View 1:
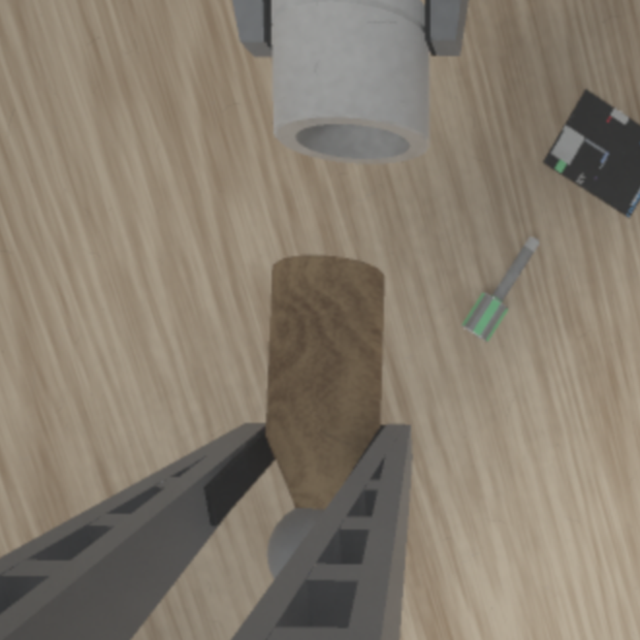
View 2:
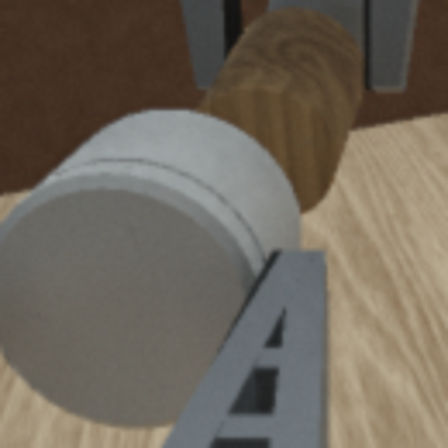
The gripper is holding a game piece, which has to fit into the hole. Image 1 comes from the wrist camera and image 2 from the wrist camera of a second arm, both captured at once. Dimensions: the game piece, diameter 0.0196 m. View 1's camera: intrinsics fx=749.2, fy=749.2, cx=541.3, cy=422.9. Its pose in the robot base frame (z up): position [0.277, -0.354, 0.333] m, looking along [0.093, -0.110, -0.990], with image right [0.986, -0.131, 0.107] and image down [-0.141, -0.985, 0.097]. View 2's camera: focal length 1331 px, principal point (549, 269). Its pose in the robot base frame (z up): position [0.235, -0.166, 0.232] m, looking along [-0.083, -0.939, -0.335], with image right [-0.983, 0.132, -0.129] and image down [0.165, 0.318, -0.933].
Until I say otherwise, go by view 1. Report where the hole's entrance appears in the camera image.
(353, 142)
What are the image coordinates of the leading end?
(329, 270)
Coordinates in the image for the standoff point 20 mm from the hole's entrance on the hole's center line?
(354, 255)
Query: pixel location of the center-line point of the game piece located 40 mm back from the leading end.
(322, 493)
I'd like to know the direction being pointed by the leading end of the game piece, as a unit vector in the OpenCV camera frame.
[0.01, -1.00, 0.08]
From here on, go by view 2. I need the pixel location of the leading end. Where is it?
(260, 156)
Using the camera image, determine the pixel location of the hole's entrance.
(182, 225)
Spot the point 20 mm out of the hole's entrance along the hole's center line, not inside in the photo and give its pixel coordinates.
(222, 171)
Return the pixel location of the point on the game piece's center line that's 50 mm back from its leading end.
(320, 25)
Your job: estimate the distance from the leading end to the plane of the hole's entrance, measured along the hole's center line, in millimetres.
22.9 mm
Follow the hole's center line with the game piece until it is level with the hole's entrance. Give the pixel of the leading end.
(220, 216)
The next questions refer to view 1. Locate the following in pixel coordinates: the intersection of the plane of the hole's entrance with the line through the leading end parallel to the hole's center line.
(328, 141)
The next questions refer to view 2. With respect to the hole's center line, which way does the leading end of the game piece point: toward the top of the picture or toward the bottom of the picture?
Down
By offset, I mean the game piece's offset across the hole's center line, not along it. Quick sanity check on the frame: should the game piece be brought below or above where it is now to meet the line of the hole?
Below
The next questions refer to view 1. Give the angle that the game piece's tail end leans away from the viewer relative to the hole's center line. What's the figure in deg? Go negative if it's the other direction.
-7
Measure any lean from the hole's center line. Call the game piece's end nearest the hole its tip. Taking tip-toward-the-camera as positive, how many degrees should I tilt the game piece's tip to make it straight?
7 degrees
